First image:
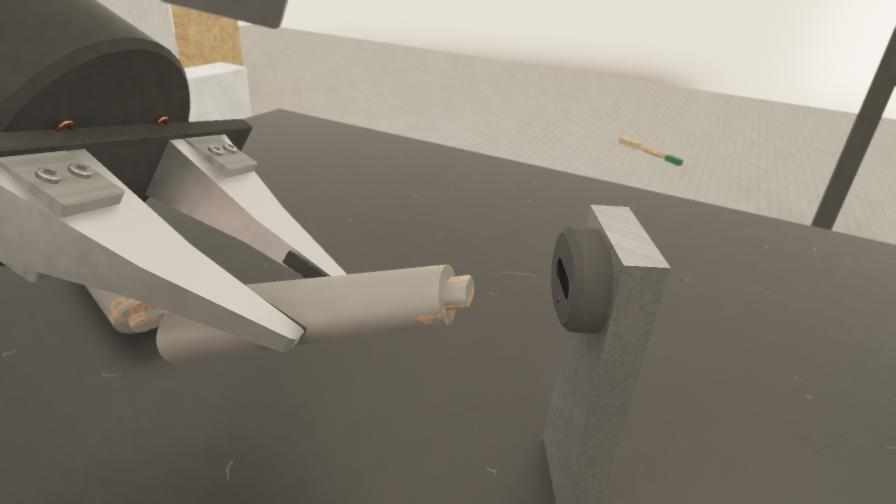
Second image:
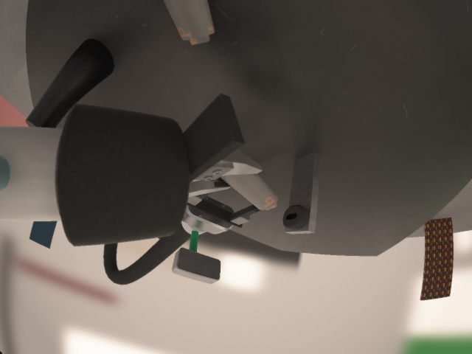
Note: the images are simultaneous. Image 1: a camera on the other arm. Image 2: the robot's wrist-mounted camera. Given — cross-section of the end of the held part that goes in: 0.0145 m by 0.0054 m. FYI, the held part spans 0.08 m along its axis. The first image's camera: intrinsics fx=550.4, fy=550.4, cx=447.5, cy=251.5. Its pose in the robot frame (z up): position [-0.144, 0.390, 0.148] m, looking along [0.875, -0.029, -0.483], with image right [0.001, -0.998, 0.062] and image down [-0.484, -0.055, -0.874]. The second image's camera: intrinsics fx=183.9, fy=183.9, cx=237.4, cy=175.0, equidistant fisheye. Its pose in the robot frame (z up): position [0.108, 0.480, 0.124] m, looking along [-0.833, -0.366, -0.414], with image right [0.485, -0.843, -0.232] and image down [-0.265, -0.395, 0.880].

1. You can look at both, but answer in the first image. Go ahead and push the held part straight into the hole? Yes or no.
No. Tilt the held part's back end 10° up in the image and 15° closer to the camera, pivoting on its leading end. Twist it 14° clockwise, as seen from its back end. Move the held part 4.2 mm up in the image and 1.4 mm farther from the camera. Then push it straight in.
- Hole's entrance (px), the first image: [562, 279]
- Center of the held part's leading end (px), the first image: [469, 290]
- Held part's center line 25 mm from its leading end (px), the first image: [377, 302]
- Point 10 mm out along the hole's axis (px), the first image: [523, 276]
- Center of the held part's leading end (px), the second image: [271, 206]
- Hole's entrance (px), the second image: [291, 216]
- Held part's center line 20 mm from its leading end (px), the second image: [258, 193]
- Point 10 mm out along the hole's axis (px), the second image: [284, 213]
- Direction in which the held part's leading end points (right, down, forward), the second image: [0.68, 0.65, 0.33]
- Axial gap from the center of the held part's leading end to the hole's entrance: 23.7 mm
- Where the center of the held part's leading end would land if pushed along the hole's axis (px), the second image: [289, 213]
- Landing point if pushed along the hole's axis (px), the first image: [562, 295]

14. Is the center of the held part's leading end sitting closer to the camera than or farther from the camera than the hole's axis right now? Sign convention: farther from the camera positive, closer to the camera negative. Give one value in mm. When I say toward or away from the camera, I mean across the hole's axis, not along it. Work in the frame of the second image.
4.2

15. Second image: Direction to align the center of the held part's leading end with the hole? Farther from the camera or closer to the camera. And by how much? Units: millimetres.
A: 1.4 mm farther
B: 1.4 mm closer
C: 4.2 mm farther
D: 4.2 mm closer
D

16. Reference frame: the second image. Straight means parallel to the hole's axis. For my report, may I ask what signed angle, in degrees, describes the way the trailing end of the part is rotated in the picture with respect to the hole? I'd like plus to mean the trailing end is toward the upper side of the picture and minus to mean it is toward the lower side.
+18°

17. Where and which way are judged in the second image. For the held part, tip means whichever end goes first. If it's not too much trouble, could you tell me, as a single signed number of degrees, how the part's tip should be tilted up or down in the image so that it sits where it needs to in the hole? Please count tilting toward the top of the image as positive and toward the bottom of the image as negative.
+18°
